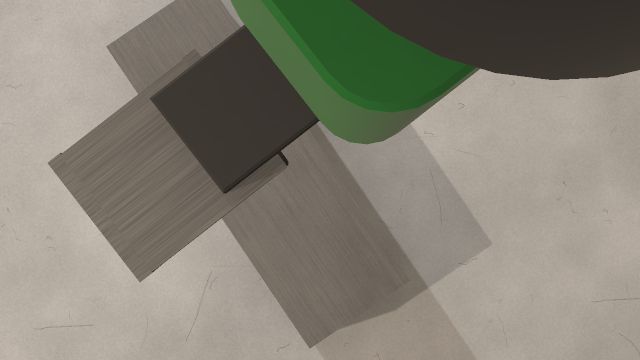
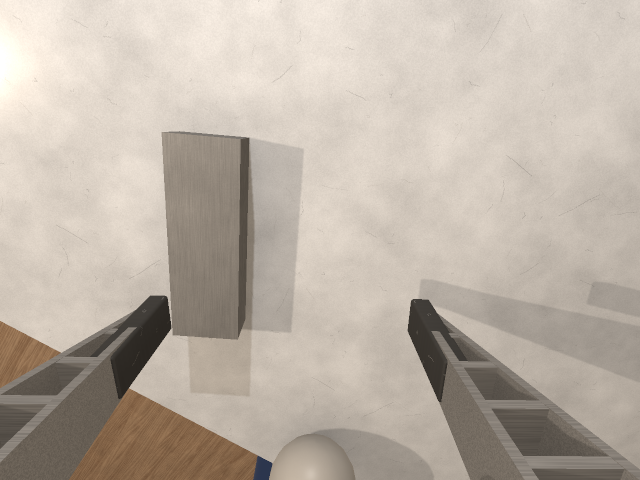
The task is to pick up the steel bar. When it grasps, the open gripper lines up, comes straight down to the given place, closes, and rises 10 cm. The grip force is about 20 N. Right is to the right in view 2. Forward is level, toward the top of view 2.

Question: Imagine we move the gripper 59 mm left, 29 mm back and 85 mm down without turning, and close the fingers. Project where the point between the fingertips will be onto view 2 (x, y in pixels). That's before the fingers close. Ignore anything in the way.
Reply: (212, 286)

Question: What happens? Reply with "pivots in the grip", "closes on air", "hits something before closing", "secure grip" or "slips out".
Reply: pivots in the grip
